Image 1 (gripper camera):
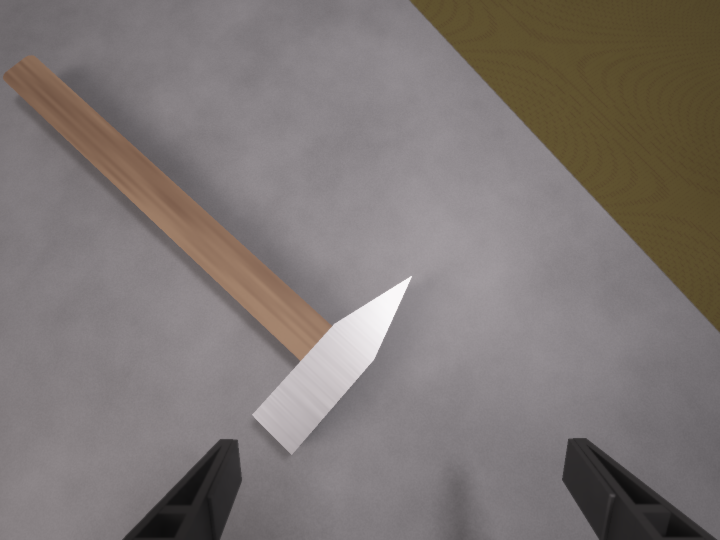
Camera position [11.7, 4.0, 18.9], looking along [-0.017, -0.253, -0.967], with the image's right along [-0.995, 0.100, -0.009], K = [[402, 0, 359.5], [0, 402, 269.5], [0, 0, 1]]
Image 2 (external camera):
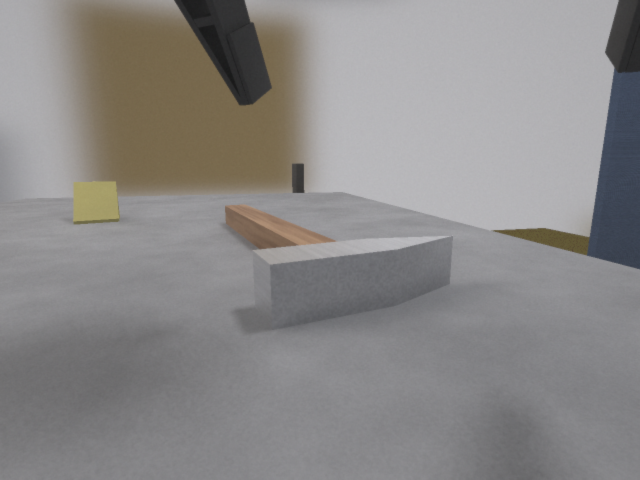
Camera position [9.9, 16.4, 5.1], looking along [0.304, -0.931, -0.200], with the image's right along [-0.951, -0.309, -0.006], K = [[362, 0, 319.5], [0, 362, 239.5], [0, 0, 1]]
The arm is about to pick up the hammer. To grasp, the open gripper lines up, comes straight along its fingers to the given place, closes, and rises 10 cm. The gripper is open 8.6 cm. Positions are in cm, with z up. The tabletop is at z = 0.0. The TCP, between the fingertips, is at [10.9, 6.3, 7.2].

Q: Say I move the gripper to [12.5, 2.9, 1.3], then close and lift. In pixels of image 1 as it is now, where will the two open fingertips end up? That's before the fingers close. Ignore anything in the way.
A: [240, 350] and [440, 349]

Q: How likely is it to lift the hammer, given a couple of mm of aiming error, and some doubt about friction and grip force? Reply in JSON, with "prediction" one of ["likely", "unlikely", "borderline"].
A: {"prediction": "borderline"}
